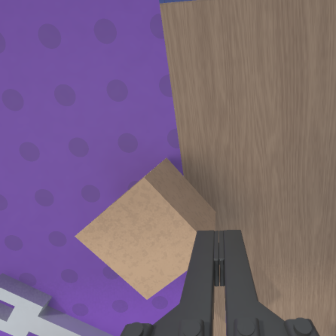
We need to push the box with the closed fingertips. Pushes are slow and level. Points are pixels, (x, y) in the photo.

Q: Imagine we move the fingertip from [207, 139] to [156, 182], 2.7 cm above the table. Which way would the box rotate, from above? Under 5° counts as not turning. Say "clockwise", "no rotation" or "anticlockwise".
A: anticlockwise
